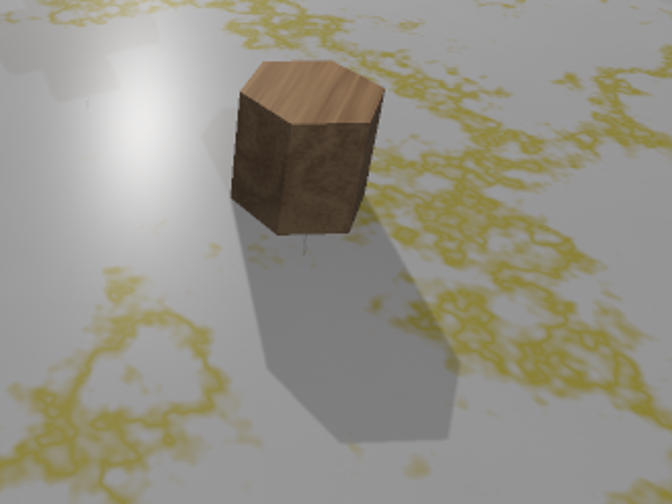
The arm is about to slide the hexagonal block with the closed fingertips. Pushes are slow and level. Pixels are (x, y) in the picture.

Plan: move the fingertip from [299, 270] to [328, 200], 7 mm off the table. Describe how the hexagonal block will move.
It slides, and turns counterclockwise by about 25° (seen from above).
